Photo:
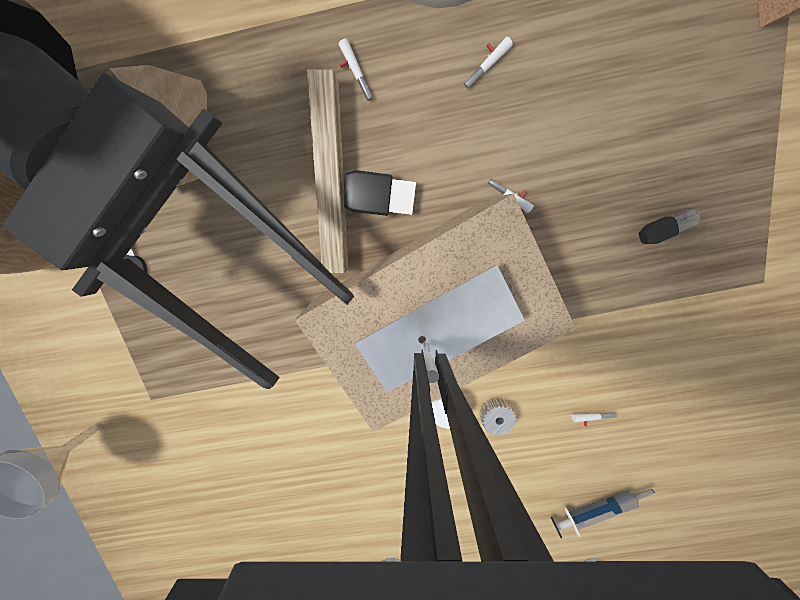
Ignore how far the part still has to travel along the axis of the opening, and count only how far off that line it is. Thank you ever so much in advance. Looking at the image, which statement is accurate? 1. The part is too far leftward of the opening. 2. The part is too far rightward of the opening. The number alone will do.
2
